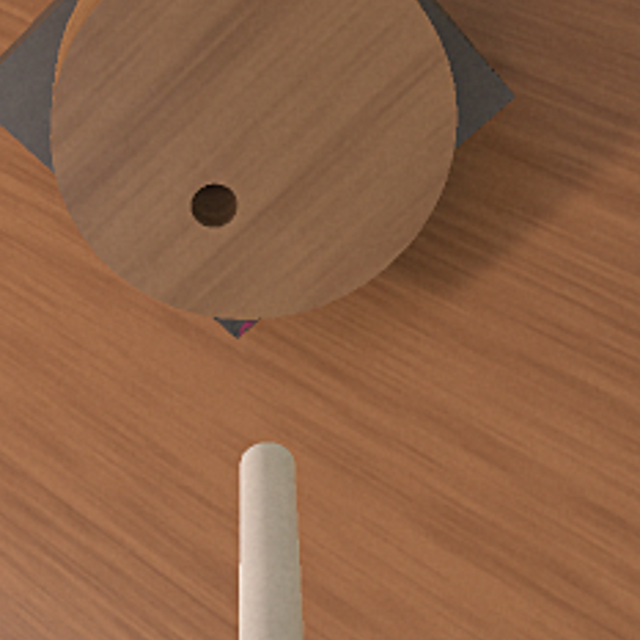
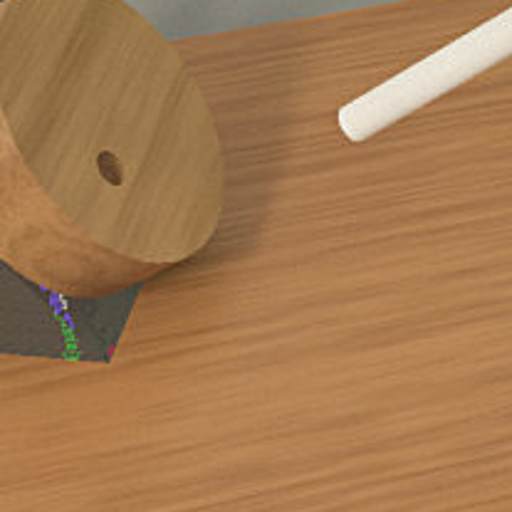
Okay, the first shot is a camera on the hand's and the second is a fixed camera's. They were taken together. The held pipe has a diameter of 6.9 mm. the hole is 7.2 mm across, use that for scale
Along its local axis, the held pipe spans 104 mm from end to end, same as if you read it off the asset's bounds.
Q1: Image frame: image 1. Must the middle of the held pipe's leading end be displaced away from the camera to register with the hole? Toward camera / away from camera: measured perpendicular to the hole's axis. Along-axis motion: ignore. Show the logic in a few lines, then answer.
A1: Image 1: tip at [267, 465], hole at [214, 206]
Image 2: tip at [352, 124], hole at [110, 168]
Let g be the gap along the axis, d the offset away from image 1's camera, and s the offset to the right in image 1
s ≈ 1.9 mm
In image 1 it looks 33.1 mm out along the axis: 0.39 g + 0.92 d - 0.01 s = 33.1
In image 2 it looks 40.5 mm out along the axis: 0.8 g - 0.13 d + 0.59 s = 40.5
Solving: g = 51.5 mm, d = 14.2 mm
Answer: No
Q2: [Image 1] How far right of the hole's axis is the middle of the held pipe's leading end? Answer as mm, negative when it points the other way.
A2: 1.9
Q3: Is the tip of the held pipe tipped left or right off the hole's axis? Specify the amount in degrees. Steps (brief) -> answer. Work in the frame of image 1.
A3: Tip at [267, 465]
30 mm back along its center line: [270, 613]
If it were straight, that would be at [291, 615]
The difference has a component of 20.6 px left
At about 9.16 px/mm, that's 20.6 / 9.16 = 2.2 mm
Its tail end leans asin(2.2 / 30) = 4° that way, so its tip points right
Answer: 4 degrees right
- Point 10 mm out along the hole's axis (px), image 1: [218, 232]
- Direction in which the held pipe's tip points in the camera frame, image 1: [0.04, -0.49, 0.87]
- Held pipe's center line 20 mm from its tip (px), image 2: [435, 75]
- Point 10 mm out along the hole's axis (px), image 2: [148, 147]
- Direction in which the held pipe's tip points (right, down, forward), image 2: [-0.76, 0.41, 0.50]
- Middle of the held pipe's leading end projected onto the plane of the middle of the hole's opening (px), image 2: [144, 234]
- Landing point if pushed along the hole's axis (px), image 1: [238, 286]
